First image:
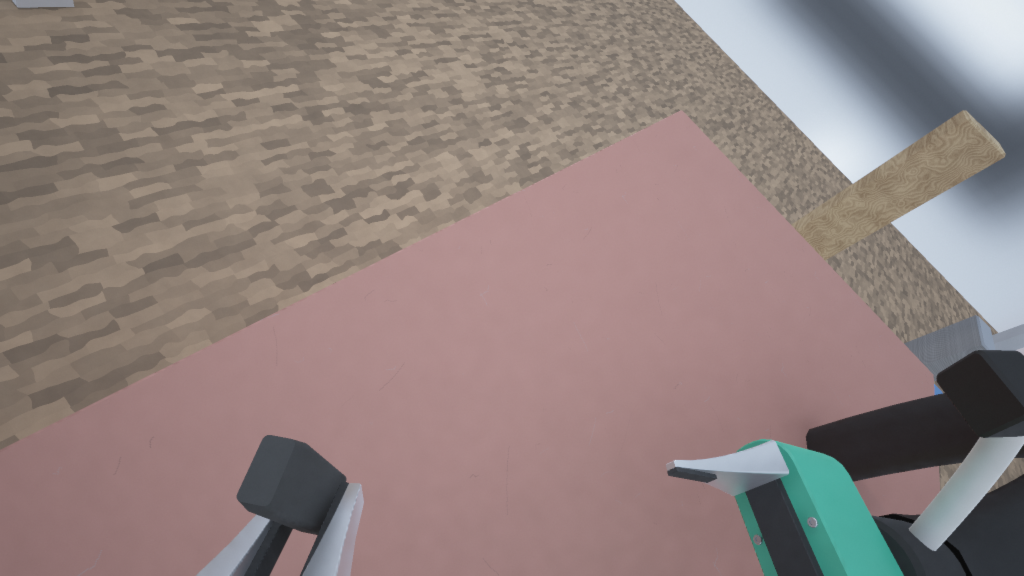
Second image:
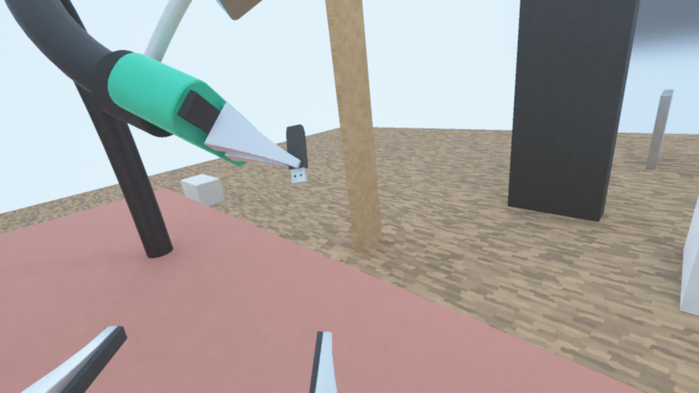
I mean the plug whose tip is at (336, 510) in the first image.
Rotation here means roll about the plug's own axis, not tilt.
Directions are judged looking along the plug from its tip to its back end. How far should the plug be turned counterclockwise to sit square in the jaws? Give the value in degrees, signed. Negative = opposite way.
-9
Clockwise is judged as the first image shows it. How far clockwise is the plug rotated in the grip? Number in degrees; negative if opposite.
9
